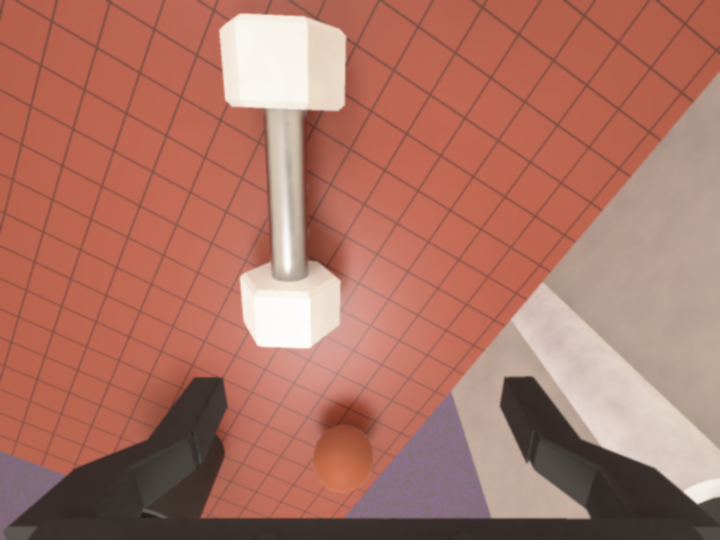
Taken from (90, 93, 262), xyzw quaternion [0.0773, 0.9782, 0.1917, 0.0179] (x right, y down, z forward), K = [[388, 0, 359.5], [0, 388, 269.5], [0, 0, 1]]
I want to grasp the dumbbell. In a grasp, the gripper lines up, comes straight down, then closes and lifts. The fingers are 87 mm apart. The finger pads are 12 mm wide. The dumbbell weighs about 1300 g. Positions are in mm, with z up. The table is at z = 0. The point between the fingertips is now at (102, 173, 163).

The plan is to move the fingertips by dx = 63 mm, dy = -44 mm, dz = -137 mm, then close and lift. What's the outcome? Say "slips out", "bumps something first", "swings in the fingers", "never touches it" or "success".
success

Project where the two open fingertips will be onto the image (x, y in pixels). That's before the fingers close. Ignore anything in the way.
(178, 197) and (320, 197)
